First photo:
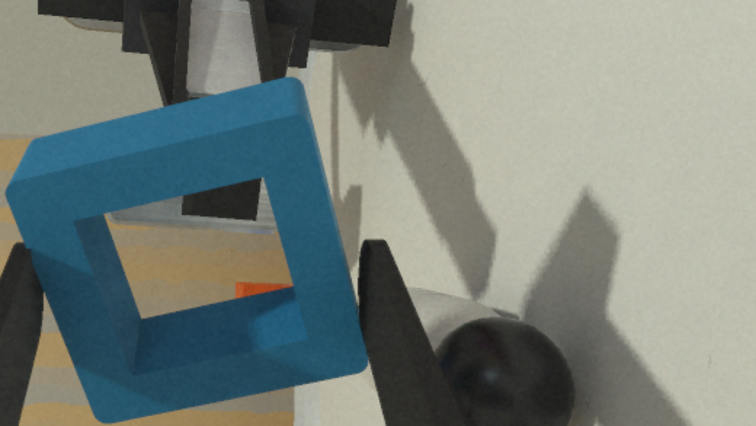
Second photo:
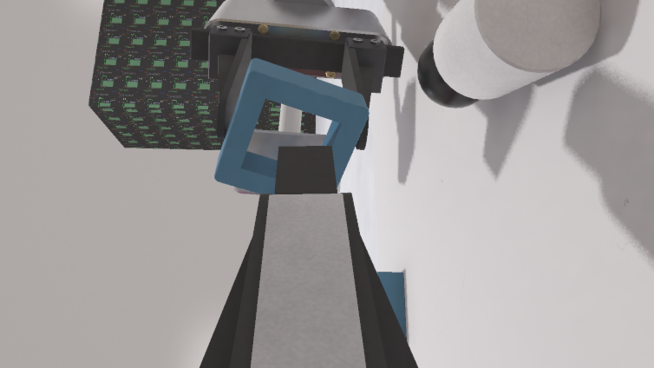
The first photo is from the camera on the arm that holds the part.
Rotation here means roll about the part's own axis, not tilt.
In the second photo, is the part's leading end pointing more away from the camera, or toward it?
Toward

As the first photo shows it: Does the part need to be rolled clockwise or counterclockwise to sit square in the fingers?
Clockwise

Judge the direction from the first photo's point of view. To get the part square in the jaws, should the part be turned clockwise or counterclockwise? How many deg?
Clockwise, 15 deg
